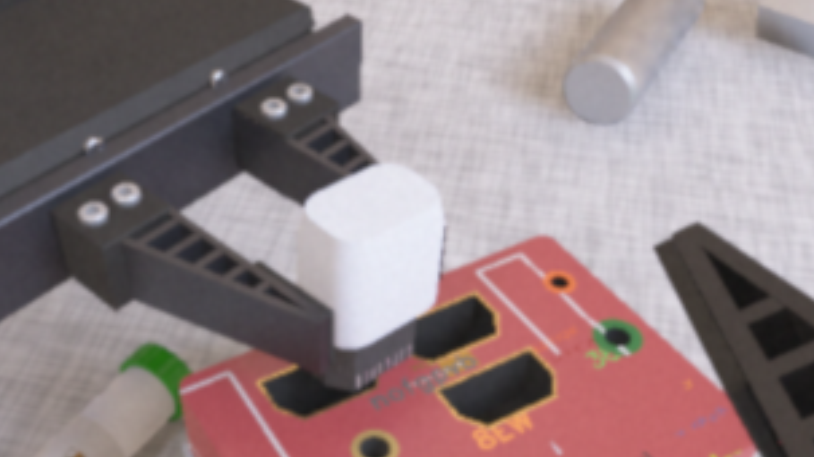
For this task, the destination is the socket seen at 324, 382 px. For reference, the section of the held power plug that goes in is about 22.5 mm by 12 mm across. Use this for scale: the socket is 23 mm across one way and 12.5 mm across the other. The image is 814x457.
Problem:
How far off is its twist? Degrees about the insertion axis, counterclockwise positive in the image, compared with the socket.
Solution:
+10

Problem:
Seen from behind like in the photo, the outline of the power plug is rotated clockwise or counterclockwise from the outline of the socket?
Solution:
counterclockwise

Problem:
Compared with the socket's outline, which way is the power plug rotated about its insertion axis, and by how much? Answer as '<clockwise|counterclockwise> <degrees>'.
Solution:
counterclockwise 10

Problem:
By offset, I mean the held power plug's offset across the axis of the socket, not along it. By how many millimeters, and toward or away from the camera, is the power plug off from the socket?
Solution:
7 mm away from the camera.

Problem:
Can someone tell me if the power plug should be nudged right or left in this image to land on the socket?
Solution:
It should be nudged left.

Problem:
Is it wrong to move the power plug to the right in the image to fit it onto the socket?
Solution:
Yes

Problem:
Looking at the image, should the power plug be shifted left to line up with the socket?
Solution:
Yes
